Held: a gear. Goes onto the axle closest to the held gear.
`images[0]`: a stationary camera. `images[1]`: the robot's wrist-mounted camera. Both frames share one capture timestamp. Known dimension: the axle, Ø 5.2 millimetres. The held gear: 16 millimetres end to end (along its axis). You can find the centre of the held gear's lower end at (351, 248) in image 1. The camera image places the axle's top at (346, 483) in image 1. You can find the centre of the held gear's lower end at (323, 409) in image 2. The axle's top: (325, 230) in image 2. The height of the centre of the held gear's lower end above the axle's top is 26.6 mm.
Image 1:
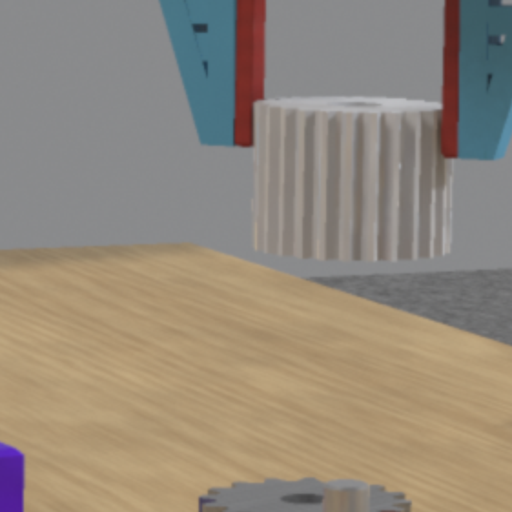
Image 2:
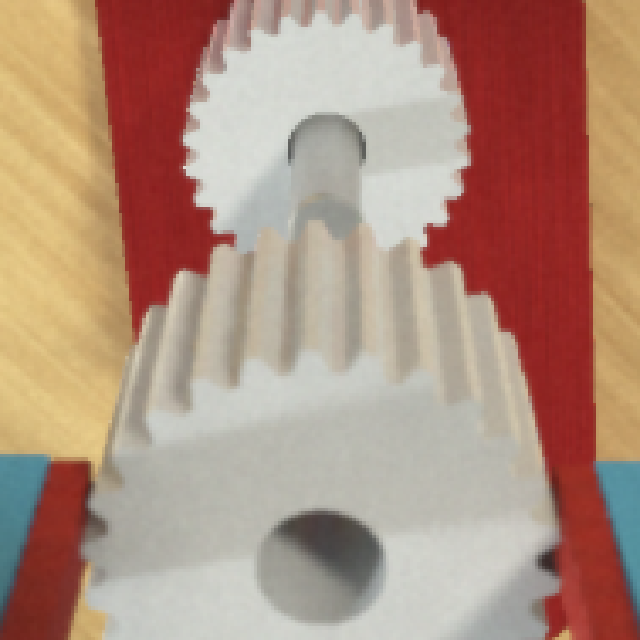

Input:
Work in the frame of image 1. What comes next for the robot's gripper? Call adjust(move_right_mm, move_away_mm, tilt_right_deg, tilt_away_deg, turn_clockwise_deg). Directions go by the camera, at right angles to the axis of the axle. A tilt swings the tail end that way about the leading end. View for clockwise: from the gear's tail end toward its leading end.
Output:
adjust(0.0, -0.1, 0, 0, 0)
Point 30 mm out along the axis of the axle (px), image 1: (351, 218)
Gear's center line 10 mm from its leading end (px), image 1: (353, 159)
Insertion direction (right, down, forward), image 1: [-0.02, 0.99, 0.12]
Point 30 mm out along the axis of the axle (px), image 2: (323, 436)
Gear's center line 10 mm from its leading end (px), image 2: (322, 501)
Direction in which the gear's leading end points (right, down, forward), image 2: [0.00, -0.33, 0.95]
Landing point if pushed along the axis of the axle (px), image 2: (325, 231)
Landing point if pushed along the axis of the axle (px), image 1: (346, 483)
